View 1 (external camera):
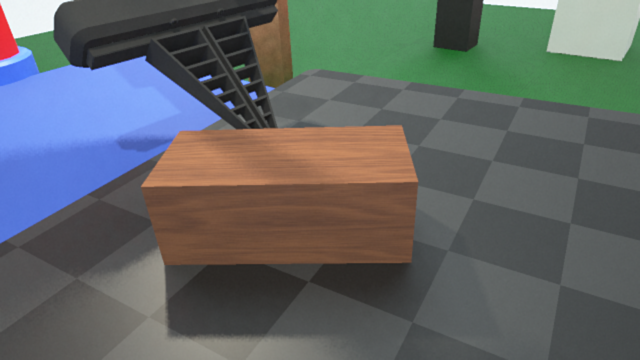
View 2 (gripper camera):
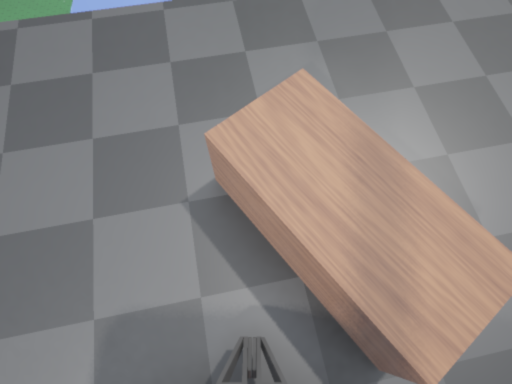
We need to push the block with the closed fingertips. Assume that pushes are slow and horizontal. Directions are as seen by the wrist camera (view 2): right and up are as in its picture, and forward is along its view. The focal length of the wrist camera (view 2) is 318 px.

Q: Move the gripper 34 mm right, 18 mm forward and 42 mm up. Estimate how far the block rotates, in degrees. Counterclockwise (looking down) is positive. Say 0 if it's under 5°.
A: 0
